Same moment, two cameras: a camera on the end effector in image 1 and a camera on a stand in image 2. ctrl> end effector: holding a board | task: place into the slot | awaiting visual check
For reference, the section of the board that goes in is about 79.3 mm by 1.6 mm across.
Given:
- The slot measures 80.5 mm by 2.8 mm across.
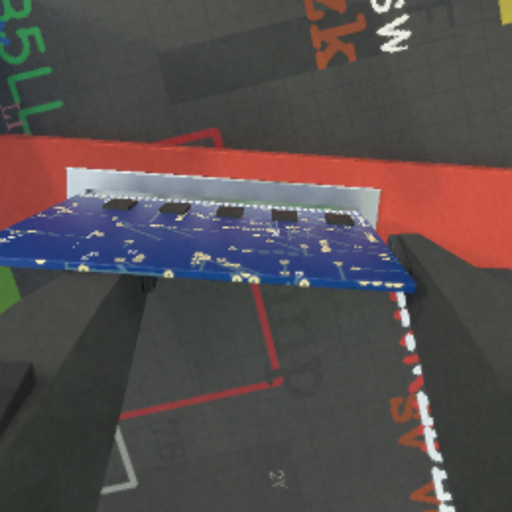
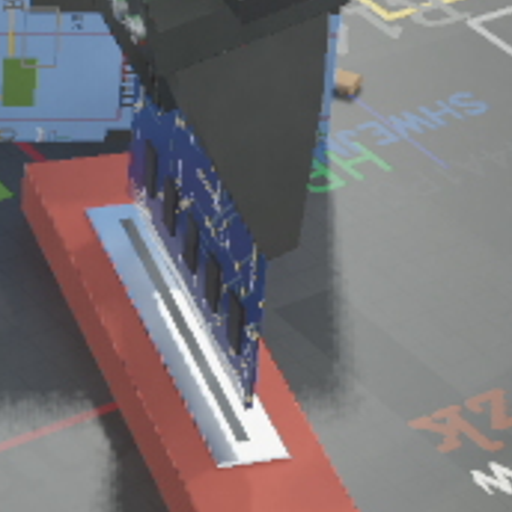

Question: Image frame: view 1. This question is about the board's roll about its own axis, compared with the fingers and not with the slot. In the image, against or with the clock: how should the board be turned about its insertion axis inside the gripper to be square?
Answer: against the clock
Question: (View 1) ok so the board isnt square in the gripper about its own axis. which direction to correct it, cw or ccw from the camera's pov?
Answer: ccw
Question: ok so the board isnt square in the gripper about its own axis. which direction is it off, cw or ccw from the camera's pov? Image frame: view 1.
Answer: cw
